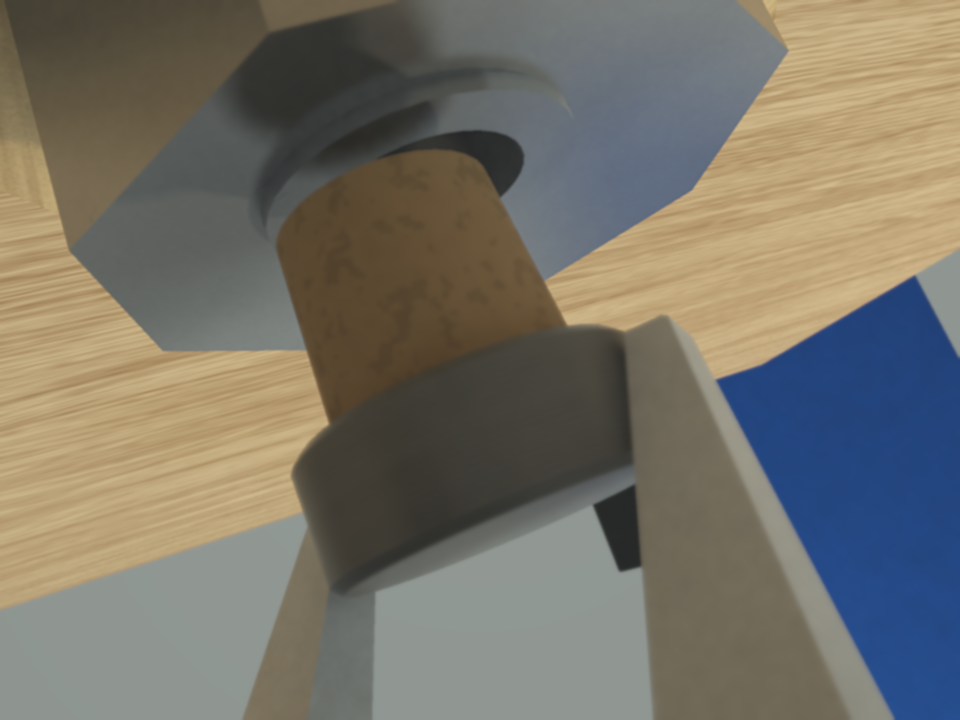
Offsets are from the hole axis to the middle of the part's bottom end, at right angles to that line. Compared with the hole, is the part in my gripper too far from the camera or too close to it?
It's too close to the camera.
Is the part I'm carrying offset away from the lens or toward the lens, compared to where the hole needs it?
It's offset toward the lens.
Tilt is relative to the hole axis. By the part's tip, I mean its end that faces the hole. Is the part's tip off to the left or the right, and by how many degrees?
The left, 2°
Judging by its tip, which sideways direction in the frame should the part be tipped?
Right
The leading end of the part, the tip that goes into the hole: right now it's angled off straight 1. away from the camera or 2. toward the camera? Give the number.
1
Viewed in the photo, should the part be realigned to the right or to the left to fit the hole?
Right
